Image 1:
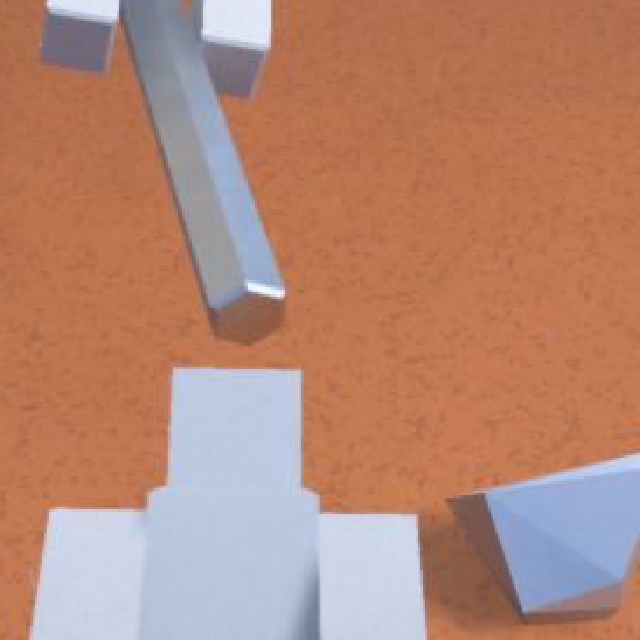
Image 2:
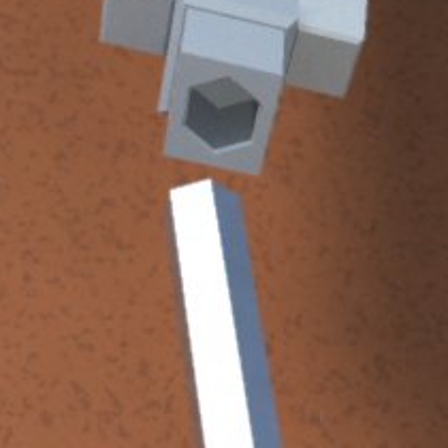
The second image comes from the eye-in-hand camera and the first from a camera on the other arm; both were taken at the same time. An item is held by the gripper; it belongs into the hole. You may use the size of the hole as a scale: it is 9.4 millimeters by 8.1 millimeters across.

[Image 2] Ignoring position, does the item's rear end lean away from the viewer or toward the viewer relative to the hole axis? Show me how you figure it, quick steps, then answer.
Tip at [200, 202]
30 mm back along its center line: [235, 430]
If it were straight, that would be at [183, 363]
The difference has a component of 75.5 px away from the viewer
At about 7.65 px/mm, that's 75.5 / 7.65 = 9.9 mm
Its rear end leans asin(9.9 / 30) = 19° that way, so its tip points toward the viewer
Answer: away
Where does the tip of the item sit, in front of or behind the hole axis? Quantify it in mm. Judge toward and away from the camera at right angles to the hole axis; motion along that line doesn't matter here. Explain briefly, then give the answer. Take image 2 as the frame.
Image 2: tip at [200, 202], hole at [221, 116]
Image 1: tip at [250, 318], hole at [237, 400]
Let g be the gap along the axis, d the offset away from image 2's camera, and s the offset to the right in image 2
s ≈ -1.4 mm
In image 2 it looks 9.7 mm out along the axis: 0.46 g + 0.89 d + 0.01 s = 9.7
In image 1 it looks 8.5 mm out along the axis: 0.9 g - 0.43 d + 0.03 s = 8.5
Solving: g = 11.8 mm, d = 4.8 mm
Answer: behind, 4.8 mm
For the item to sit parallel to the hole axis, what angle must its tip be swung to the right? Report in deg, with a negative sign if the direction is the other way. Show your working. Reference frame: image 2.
Tip at [200, 202]
30 mm back along its center line: [235, 430]
If it were straight, that would be at [183, 363]
The difference has a component of 59.7 px to the right
At about 9.88 px/mm, that's 59.7 / 9.88 = 6.0 mm
Its rear end leans asin(6.0 / 30) = 12° that way, so its tip points to the left
Answer: +12
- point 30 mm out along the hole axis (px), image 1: [244, 143]
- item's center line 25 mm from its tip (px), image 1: [203, 174]
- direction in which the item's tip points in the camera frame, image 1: [0.22, 0.72, -0.66]
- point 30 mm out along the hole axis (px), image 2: [208, 256]
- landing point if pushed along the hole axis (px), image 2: [205, 151]
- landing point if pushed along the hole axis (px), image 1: [247, 422]
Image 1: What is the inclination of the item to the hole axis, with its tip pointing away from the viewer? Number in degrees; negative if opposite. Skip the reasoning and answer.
-19
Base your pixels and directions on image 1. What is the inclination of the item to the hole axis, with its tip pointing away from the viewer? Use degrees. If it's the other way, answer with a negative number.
-19
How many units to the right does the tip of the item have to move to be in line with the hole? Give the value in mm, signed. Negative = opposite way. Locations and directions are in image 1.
-1.1
